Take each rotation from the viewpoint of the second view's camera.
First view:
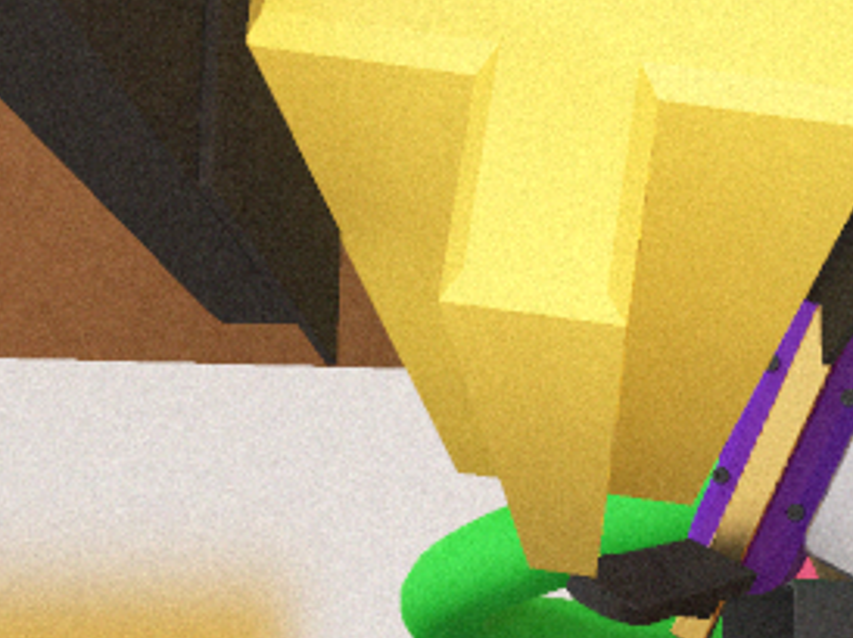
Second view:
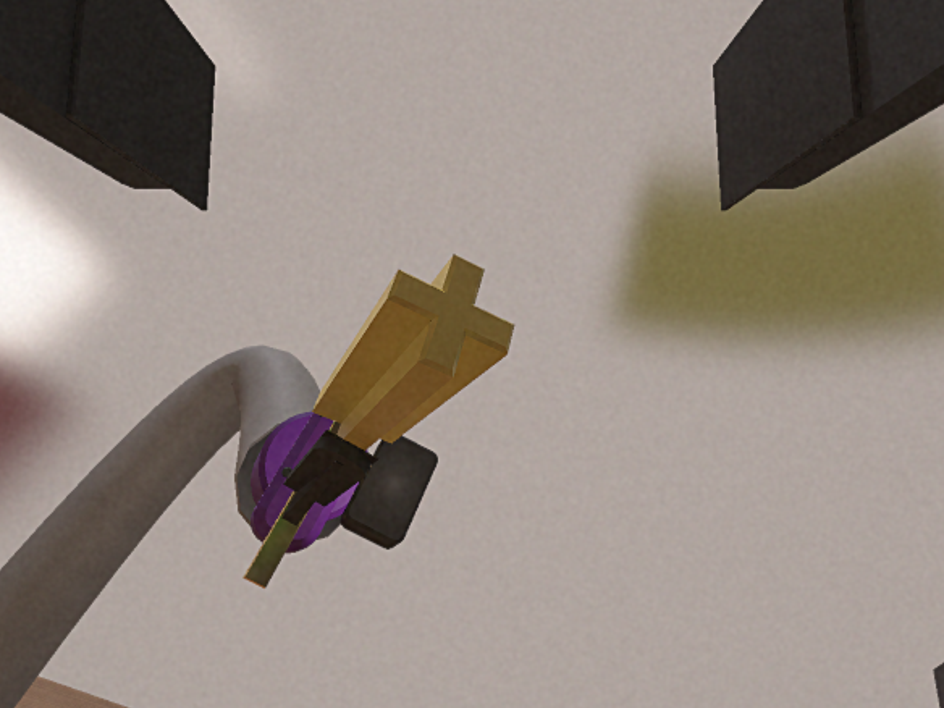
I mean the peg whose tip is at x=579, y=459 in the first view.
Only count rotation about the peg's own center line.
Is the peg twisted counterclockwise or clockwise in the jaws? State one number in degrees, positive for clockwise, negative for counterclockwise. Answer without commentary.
-8
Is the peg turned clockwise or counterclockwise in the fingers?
counterclockwise
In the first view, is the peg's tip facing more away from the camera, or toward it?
away
